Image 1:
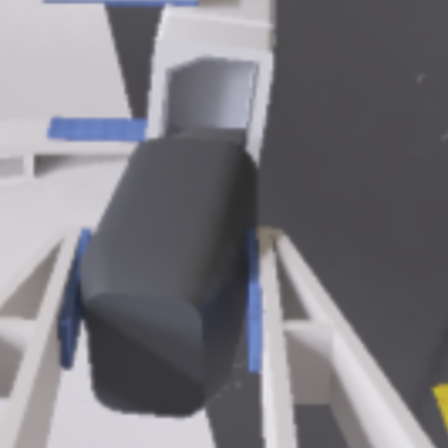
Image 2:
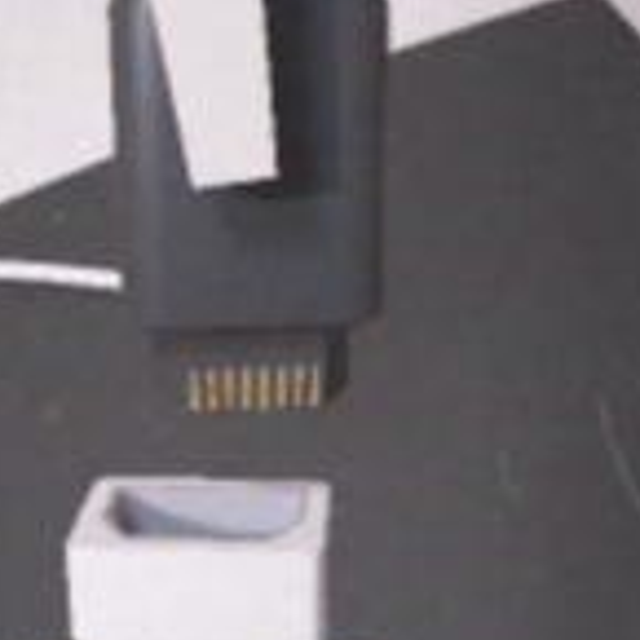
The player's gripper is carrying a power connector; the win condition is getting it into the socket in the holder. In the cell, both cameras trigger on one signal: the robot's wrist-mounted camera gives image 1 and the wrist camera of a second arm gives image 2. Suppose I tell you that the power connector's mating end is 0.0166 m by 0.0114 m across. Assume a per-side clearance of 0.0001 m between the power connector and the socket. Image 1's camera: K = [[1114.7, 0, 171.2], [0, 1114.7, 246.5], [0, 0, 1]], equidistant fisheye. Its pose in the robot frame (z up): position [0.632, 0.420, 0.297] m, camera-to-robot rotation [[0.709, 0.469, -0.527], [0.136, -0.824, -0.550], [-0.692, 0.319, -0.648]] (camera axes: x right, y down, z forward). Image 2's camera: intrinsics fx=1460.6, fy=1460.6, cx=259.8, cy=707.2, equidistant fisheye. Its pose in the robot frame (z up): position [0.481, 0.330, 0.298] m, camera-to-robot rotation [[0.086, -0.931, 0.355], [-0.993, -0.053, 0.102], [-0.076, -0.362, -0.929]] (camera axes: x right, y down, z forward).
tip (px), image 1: (205,180)
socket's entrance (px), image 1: (206,113)
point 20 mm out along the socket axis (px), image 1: (197,182)
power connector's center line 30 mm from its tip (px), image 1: (162,305)
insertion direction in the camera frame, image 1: [0.09, -0.54, 0.83]
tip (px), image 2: (251,386)
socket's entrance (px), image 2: (203,513)
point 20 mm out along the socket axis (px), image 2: (198,294)
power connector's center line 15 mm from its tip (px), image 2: (248,220)
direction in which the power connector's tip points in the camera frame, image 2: [0.01, 0.81, 0.58]
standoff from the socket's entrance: 11.6 mm
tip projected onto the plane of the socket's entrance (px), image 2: (252,510)
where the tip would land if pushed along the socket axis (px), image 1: (210,141)

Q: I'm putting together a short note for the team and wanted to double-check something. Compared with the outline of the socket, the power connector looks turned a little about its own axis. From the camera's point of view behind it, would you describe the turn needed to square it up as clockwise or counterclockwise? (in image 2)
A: Clockwise

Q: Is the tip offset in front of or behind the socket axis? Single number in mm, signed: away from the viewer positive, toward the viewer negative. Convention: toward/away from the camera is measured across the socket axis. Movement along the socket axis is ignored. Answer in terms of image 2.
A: 0.5

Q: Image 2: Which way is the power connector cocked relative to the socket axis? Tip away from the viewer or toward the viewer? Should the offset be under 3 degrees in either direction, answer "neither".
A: away
